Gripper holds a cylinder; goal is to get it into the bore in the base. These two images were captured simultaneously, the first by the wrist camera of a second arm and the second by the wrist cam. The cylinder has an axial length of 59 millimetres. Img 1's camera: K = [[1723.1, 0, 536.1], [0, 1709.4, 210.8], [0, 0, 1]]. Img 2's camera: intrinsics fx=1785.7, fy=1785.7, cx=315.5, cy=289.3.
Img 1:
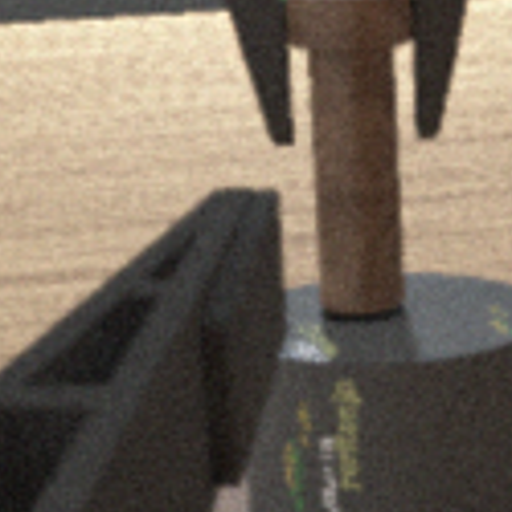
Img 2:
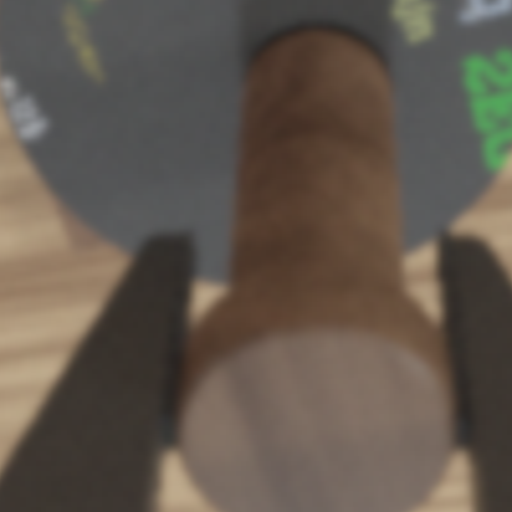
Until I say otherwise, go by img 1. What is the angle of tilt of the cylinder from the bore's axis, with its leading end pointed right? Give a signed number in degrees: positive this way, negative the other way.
-0.1

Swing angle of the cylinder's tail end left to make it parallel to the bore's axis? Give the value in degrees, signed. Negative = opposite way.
0.1

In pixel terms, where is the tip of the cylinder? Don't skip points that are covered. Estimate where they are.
(362, 300)

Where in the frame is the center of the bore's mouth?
(363, 311)

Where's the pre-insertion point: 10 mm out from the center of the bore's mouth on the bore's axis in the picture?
(360, 260)

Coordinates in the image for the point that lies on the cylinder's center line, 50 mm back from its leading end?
(350, 40)

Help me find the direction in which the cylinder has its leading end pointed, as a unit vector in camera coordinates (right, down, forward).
[0.02, 0.97, 0.24]

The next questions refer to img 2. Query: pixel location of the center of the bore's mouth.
(317, 91)

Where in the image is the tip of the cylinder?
(317, 99)

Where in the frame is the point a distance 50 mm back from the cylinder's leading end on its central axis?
(316, 373)

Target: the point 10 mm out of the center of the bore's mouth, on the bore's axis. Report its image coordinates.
(317, 135)

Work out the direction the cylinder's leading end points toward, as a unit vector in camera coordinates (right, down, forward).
[0.00, -0.55, 0.84]

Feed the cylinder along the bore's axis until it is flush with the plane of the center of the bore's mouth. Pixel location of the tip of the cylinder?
(317, 90)

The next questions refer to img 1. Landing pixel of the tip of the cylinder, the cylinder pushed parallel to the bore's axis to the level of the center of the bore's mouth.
(363, 311)

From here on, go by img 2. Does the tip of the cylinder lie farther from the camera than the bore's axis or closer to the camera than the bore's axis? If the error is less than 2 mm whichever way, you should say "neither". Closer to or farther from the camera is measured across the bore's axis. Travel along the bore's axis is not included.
neither

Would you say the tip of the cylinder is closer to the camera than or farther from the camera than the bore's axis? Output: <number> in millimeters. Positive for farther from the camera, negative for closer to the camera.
-0.1
